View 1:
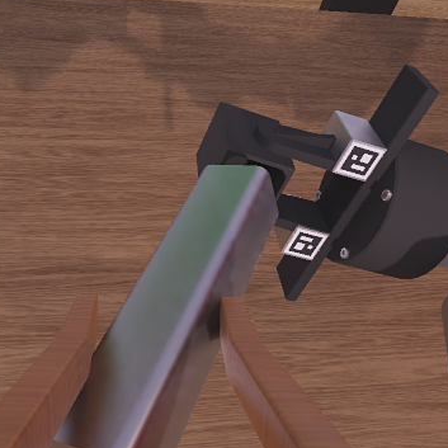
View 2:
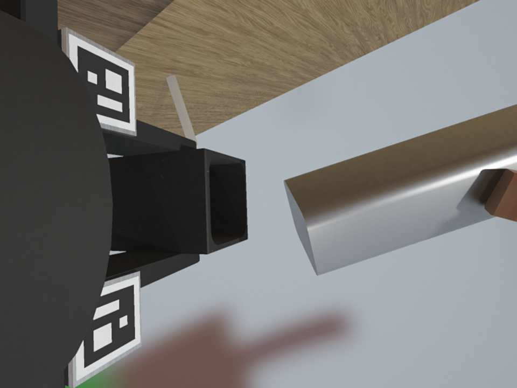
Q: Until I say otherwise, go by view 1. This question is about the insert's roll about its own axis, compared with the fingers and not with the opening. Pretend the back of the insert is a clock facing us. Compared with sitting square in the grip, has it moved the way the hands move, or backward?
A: It has moved backward, 19°.
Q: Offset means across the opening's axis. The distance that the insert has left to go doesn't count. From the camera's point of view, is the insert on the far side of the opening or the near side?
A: The near side
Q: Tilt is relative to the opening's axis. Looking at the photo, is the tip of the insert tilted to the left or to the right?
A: To the right.
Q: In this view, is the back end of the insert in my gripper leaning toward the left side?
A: Yes
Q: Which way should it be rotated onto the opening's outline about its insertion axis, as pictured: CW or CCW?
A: CW
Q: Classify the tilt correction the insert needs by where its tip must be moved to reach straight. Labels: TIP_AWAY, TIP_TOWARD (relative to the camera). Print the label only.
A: TIP_AWAY
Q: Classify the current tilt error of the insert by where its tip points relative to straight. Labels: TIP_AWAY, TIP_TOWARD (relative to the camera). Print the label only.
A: TIP_TOWARD
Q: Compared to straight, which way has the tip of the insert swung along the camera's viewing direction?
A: Toward the camera
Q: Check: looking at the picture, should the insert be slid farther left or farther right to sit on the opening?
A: Farther right
